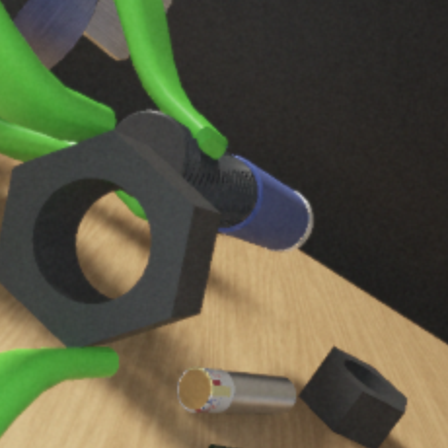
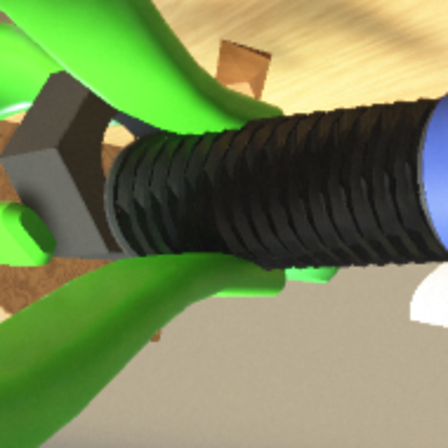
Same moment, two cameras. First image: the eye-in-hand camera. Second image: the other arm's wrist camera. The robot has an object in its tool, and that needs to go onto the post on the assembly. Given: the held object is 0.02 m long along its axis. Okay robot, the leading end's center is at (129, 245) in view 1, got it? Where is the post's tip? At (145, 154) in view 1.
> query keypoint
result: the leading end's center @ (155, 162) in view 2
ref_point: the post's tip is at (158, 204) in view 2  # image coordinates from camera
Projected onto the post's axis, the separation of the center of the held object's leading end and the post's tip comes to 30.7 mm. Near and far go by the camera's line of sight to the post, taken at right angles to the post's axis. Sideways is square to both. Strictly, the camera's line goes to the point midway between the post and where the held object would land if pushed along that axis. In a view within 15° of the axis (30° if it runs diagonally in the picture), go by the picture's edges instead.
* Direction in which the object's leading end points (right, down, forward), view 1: [0.17, -0.05, 0.98]
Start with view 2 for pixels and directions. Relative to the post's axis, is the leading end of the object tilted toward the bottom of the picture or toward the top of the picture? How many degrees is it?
Up, 1 degree
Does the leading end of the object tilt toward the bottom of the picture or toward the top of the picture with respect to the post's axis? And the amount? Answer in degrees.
Up, 1 degree
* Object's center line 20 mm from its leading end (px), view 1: (91, 241)
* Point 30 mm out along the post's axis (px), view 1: (89, 126)
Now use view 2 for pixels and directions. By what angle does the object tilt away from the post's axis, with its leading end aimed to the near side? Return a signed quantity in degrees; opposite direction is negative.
5
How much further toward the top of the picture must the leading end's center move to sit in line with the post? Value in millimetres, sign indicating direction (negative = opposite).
-7.7
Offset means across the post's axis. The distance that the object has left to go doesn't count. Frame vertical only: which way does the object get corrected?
Toward the bottom
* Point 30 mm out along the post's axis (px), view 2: (46, 213)
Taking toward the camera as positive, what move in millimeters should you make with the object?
27.8 mm
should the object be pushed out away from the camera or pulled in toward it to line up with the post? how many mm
pulled in toward the camera, 27.8 mm
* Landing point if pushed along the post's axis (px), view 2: (266, 149)
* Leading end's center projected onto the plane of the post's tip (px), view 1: (181, 257)
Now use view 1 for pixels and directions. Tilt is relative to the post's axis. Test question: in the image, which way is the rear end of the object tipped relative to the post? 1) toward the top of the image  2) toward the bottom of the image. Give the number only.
2
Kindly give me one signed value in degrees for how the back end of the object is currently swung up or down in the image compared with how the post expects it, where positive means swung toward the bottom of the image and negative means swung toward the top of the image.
+2°
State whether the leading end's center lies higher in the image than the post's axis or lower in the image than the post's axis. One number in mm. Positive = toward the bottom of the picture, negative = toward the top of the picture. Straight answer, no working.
21.7
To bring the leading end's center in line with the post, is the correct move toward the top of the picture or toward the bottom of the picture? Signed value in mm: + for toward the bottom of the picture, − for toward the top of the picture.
-21.7
